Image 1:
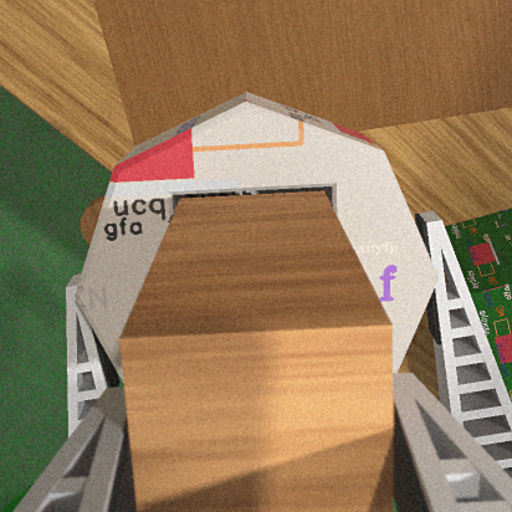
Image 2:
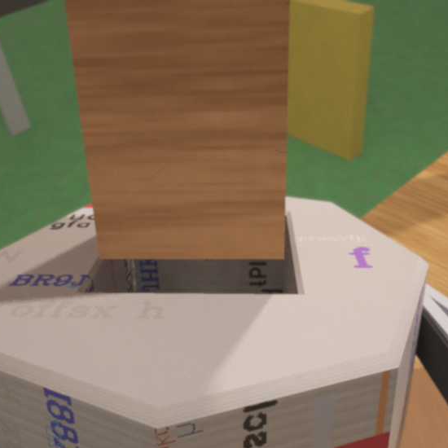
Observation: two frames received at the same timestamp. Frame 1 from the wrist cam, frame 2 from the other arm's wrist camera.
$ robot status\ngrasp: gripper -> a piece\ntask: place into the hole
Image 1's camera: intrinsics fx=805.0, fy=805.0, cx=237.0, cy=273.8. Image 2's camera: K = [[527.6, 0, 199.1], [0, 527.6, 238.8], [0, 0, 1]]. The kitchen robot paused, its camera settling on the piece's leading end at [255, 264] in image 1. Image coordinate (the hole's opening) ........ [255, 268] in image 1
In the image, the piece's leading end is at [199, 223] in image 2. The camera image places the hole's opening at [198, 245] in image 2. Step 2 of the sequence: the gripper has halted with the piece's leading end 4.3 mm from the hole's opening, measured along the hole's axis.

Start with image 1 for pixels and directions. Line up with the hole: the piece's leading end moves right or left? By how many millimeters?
0.0 mm
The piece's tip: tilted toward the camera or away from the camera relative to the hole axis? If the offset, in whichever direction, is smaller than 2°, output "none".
none
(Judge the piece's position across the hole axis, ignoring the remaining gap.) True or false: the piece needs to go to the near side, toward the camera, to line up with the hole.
False
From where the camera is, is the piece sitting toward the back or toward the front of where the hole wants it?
front
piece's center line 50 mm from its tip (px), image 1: [257, 331]
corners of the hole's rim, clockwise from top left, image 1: [171, 195], [332, 186], [336, 338], [183, 345]
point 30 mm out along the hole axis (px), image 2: [192, 110]
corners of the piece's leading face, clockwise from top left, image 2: [136, 197], [276, 196], [284, 259], [99, 258]
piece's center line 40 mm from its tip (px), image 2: [189, 34]
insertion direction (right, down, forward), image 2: [0.05, 0.91, 0.40]
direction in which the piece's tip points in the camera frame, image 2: [0.04, 0.91, 0.40]
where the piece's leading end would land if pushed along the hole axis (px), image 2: [199, 241]
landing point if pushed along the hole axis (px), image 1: [255, 259]
